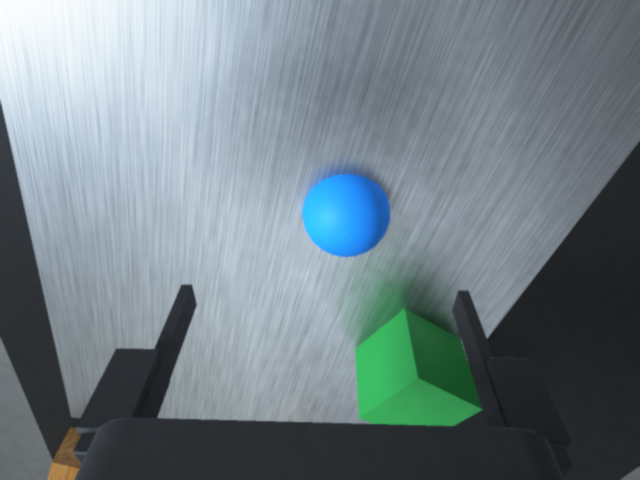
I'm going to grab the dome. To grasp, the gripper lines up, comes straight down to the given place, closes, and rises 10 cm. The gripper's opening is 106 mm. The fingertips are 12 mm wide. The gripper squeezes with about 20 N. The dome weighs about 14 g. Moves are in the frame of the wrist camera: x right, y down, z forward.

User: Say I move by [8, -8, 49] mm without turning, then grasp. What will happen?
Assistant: The fingers miss it, and close on air.
